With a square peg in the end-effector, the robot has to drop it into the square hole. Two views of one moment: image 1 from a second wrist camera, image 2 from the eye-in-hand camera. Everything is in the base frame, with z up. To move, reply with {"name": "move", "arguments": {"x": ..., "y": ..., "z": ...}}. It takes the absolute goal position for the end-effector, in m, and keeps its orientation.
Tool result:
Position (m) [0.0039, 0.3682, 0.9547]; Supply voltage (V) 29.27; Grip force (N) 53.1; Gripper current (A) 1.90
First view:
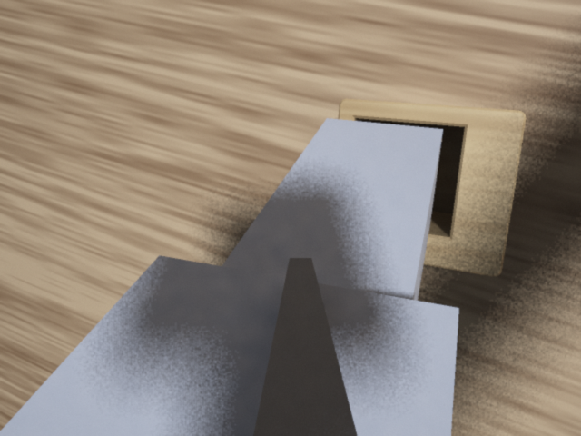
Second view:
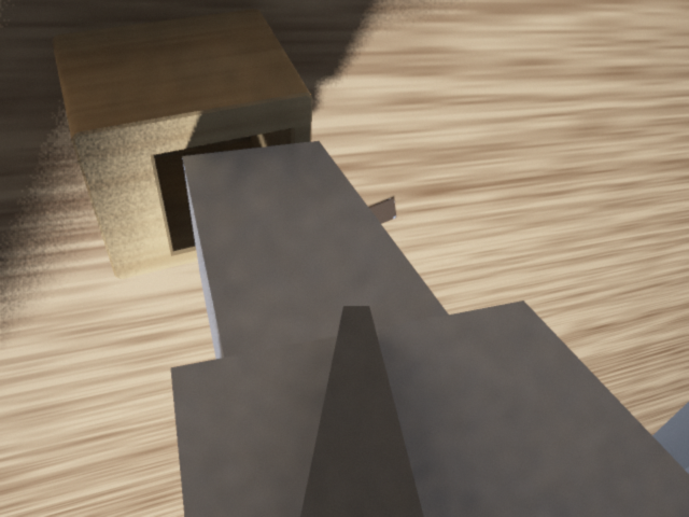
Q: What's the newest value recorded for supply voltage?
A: 29.27 V
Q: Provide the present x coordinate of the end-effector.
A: 0.0039 m
